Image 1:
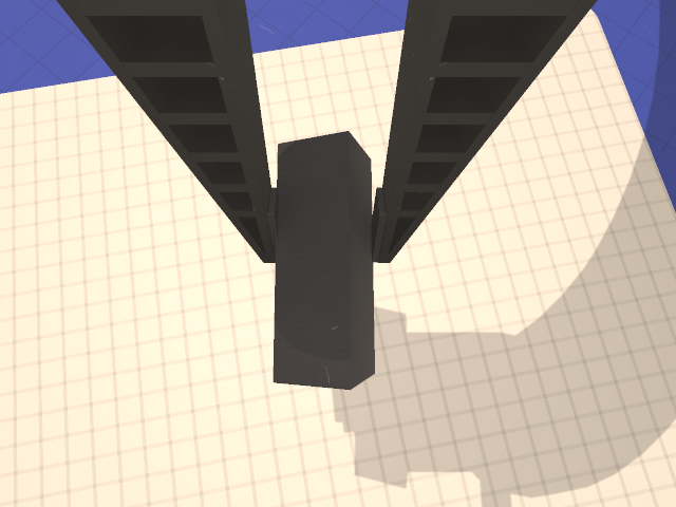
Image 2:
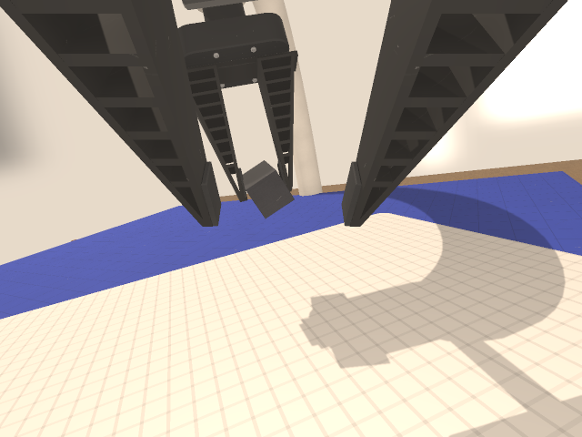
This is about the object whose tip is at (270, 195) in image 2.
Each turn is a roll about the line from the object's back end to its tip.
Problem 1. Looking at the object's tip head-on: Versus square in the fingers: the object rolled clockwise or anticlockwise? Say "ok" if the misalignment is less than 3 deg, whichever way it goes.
anticlockwise

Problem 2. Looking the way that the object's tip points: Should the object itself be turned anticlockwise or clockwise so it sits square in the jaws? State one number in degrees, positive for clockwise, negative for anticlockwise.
-22

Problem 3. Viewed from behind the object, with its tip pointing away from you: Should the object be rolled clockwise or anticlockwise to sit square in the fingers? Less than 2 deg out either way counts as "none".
anticlockwise

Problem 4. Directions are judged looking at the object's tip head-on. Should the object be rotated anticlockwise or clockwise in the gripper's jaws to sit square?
clockwise
